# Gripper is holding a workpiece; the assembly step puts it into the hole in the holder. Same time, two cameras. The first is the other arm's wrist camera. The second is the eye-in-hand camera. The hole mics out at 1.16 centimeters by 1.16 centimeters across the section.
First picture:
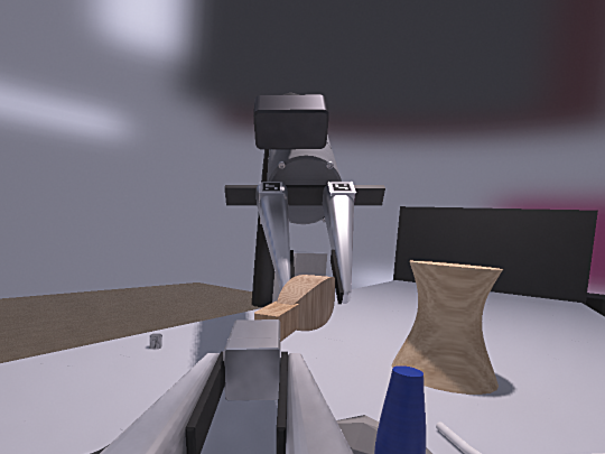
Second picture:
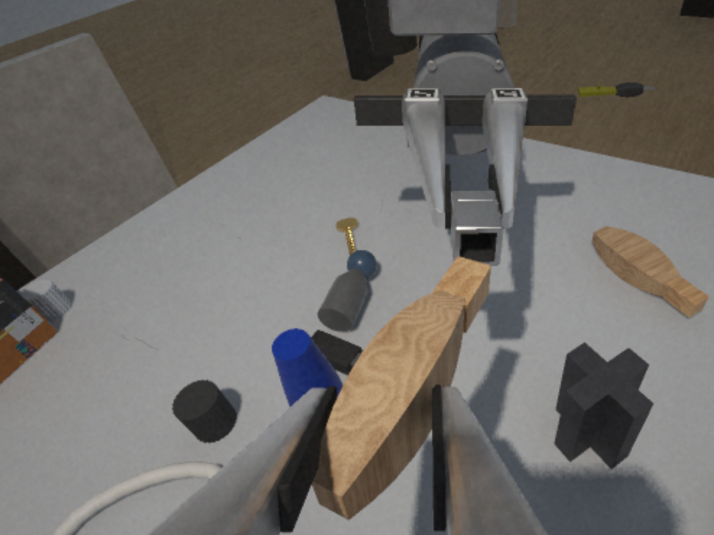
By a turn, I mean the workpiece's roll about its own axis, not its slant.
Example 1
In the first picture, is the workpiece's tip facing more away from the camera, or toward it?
Toward
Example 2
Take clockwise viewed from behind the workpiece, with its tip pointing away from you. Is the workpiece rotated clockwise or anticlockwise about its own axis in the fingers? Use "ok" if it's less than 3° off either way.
ok
